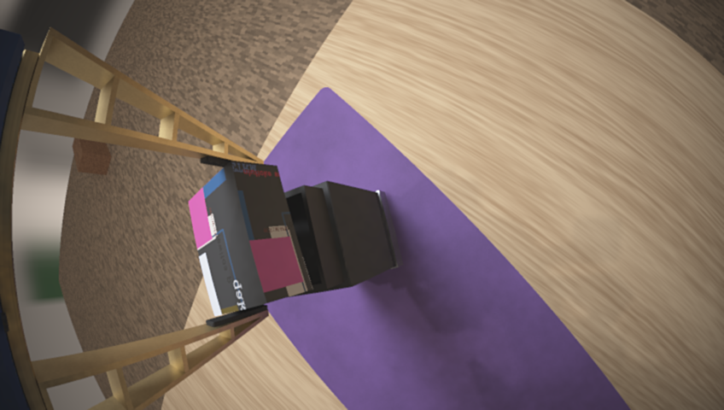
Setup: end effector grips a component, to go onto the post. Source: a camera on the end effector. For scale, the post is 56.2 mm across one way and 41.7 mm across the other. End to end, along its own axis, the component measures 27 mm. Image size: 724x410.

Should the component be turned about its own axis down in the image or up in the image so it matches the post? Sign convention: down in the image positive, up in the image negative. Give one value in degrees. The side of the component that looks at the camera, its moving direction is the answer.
6
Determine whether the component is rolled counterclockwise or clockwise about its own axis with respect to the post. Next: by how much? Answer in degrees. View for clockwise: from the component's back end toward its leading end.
counterclockwise, 6°
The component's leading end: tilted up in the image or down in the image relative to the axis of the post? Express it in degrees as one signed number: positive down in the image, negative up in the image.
-1
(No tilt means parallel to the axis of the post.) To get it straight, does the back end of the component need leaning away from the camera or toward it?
Toward the camera
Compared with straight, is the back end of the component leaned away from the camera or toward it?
Away from the camera
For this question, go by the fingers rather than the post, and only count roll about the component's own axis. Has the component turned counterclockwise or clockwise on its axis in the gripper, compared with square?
counterclockwise
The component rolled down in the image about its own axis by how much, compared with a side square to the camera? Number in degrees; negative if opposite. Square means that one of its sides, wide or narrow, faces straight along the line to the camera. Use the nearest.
-13
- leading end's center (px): [264, 240]
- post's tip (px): [284, 244]
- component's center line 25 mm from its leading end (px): [223, 244]
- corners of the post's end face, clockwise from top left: [249, 206], [303, 184], [327, 289], [268, 298]
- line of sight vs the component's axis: 51°
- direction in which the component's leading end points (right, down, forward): [0.54, 0.00, 0.84]
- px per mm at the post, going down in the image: 1.8
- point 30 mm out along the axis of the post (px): [246, 248]
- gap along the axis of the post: 16 mm
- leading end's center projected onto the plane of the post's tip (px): [283, 238]
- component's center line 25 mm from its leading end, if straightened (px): [228, 242]
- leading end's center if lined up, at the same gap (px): [265, 246]
